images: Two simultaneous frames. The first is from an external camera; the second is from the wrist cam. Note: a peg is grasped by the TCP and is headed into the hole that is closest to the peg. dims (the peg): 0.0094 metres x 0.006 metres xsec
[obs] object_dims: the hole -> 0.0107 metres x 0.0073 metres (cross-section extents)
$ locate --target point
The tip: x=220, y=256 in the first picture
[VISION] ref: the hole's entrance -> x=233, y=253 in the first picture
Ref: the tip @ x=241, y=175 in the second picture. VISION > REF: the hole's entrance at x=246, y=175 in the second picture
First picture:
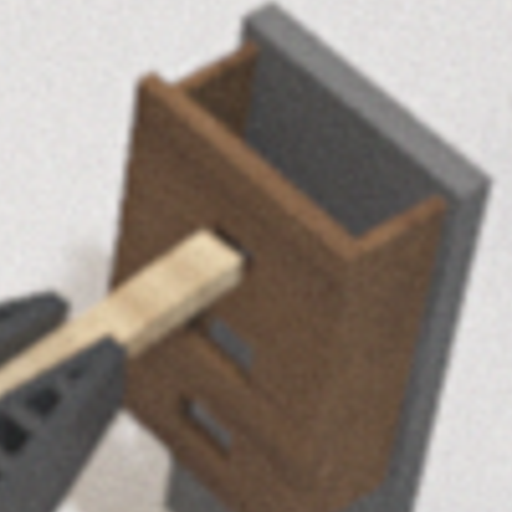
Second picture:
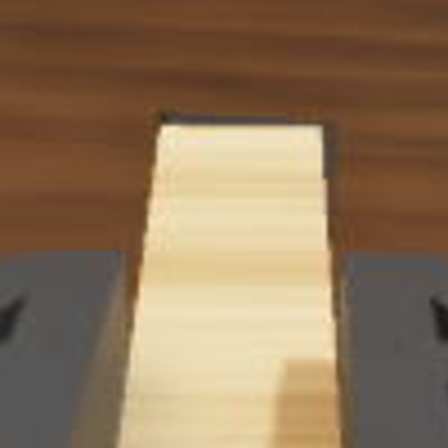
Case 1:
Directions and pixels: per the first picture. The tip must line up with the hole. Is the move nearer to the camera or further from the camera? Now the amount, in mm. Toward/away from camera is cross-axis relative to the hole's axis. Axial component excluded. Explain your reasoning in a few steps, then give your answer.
The first picture: tip at x=220, y=256, hole at x=233, y=253
The second picture: tip at x=241, y=175, hole at x=246, y=175
Let g be the gap along the axis, d the offset away from the first picture's camera, and s the offset downward in the first picture
s ≈ -0.6 mm
In the first picture it looks 2.4 mm out along the axis: 0.85 g + 0.53 d = 2.4
In the second picture it looks 0.1 mm out along the axis: 0.31 g + 0.9 d + 0.31 s = 0.1
Solving: g = 3.3 mm, d = -0.8 mm
Answer: 0.8 mm further
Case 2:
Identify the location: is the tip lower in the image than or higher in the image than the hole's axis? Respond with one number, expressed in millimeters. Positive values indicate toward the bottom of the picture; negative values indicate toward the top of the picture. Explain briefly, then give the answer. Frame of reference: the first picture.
Tip at x=220, y=256, hole at x=233, y=253
Gap along the axis ≈ 3.3 mm
Pushed straight in, it lands at x=233, y=248
Its miss has a component of 3.4 px toward the top of the picture
Scale that way ≈ 5.45 px/mm
Offset = 3.4 / 5.45 = 0.6 mm
Answer: -0.6
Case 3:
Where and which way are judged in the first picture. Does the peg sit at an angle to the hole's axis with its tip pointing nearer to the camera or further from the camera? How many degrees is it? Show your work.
Tip at x=220, y=256
20 mm back along its center line: x=143, y=309
If it were straight, that would be at x=138, y=302
The difference has a component of 1.0 px nearer to the camera
At about 2.78 px/mm, that's 1.0 / 2.78 = 0.4 mm
Its rear end leans asin(0.4 / 20) = 1° that way, so its tip points further from the camera
Answer: 1° further
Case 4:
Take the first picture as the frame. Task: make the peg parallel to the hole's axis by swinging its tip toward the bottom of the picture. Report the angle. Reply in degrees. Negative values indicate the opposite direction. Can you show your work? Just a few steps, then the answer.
Tip at x=220, y=256
20 mm back along its center line: x=143, y=309
If it were straight, that would be at x=138, y=302
The difference has a component of 8.8 px toward the bottom of the picture
At about 5.54 px/mm, that's 8.8 / 5.54 = 1.6 mm
Its rear end leans asin(1.6 / 20) = 5° that way, so its tip points toward the top of the picture
Answer: 5
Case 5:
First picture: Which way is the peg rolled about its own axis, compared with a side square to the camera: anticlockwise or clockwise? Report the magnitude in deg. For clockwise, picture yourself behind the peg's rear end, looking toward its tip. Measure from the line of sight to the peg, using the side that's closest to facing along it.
Can't tell exactly from this view: probably between 1° clockwise and 44° anticlockwise. A closer look or another angle would help.
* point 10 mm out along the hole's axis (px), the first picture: x=192, y=275
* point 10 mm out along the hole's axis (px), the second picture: x=231, y=228
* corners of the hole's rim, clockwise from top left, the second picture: x=160, y=112, x=336, y=122, x=331, y=237, x=159, y=227
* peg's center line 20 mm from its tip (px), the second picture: x=237, y=305
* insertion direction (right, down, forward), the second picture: [0.04, -0.45, 0.89]
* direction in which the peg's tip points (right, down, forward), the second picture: [-0.04, -0.48, 0.88]
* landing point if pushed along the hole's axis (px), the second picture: x=246, y=158
